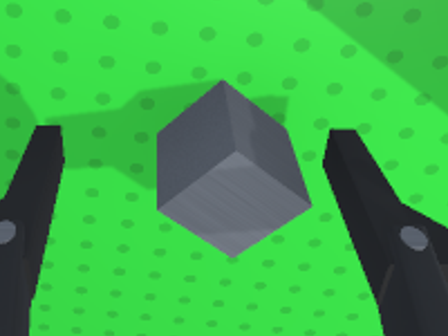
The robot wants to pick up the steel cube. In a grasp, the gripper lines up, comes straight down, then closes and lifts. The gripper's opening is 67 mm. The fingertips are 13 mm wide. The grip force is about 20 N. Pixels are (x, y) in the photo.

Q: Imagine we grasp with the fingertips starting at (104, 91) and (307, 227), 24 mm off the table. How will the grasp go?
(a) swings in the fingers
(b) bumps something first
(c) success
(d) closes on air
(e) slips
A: c
